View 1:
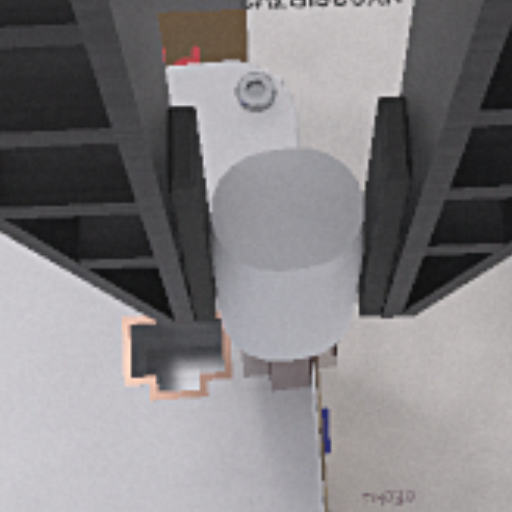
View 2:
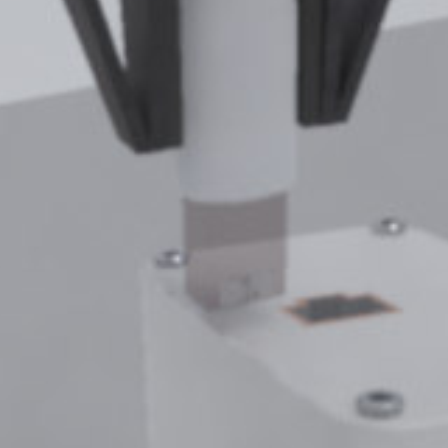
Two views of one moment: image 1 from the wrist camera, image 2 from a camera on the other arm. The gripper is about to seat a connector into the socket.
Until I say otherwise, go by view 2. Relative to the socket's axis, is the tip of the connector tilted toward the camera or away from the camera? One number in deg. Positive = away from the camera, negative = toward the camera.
5.4
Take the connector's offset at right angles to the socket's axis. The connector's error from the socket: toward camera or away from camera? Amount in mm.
Toward camera, 4.3 mm.
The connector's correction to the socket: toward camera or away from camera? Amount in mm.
Away from camera, 4.3 mm.
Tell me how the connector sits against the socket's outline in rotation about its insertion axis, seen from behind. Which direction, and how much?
Counterclockwise, 3.8 degrees
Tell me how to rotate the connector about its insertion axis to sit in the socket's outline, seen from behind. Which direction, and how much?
Clockwise, 3.8 degrees
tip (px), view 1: x=286, y=348
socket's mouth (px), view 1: x=176, y=347
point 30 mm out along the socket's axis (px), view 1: x=144, y=282
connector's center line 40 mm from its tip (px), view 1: x=287, y=215
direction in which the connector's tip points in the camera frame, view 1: [0.06, 0.28, 0.96]
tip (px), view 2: x=235, y=296
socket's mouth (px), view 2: x=339, y=309
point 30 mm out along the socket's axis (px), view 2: x=344, y=79
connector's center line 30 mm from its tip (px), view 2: x=232, y=64
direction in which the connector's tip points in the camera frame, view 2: [0.06, 0.84, 0.54]
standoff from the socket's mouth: 3.5 mm
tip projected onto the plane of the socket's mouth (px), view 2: x=235, y=321
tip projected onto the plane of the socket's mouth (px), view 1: x=286, y=354
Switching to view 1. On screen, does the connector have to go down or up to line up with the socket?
Up
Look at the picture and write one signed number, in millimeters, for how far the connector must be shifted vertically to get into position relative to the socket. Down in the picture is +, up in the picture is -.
-1.2 mm
